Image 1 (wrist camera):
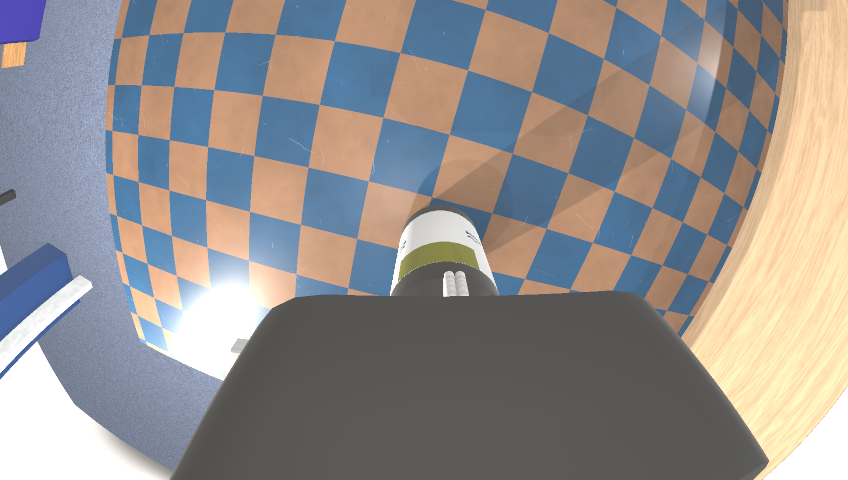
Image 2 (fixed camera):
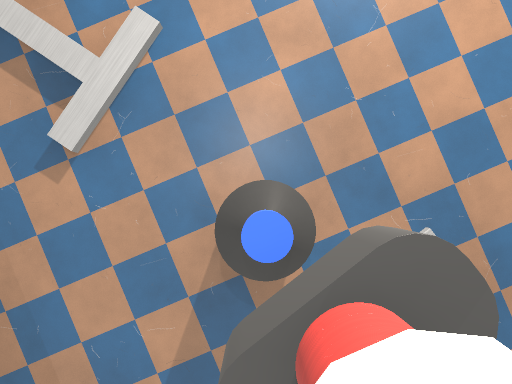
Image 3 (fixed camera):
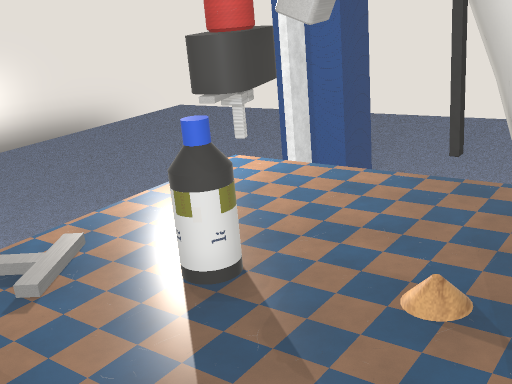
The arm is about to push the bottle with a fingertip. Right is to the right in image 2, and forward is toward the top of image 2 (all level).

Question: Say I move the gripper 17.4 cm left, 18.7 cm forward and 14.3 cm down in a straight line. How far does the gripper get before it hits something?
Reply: About 2.8 cm
